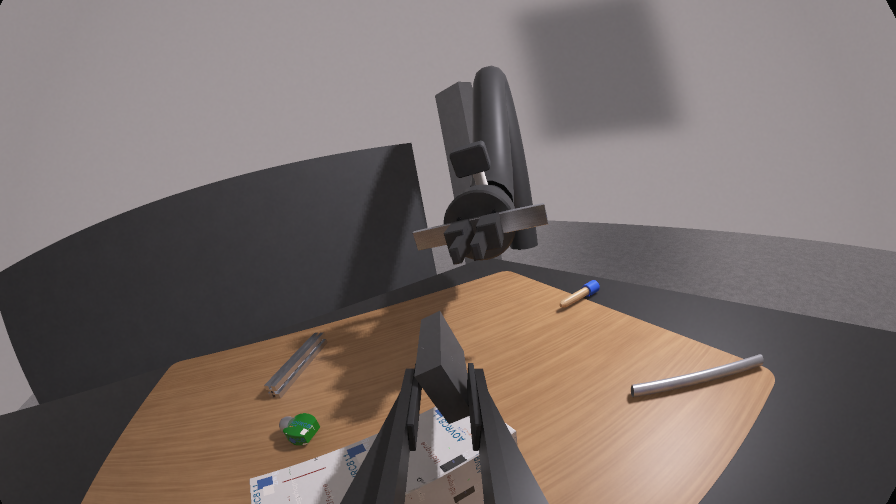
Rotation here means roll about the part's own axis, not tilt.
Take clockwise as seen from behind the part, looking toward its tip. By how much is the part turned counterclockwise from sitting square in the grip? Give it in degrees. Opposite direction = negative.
28

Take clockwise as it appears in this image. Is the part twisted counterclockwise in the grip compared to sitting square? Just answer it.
yes

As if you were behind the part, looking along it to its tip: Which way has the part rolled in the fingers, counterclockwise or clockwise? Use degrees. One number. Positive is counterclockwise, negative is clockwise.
28

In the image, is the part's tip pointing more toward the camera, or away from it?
away

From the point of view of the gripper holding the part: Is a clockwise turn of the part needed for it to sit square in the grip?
yes
